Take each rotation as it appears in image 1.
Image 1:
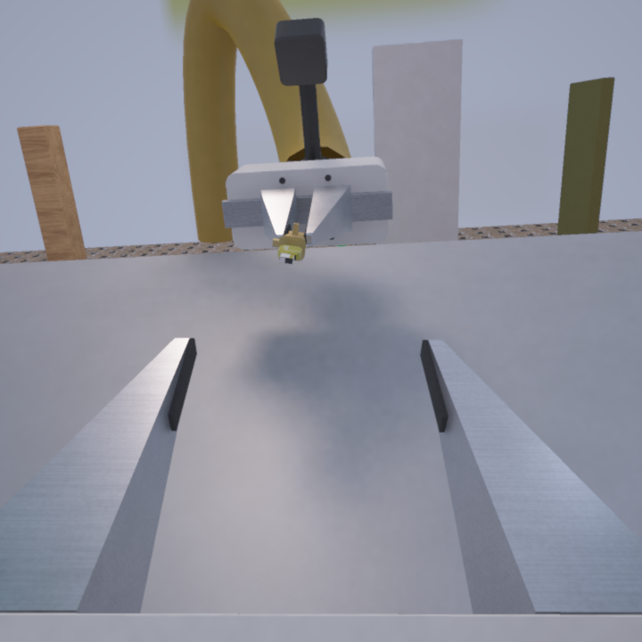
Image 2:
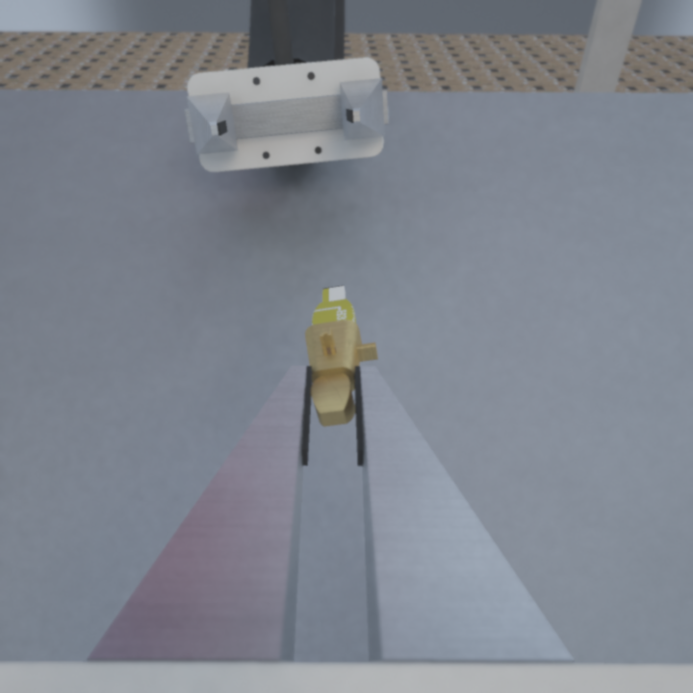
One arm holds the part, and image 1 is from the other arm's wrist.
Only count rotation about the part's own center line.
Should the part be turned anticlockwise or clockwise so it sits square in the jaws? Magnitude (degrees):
11 deg anticlockwise

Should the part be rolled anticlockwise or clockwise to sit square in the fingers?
Anticlockwise
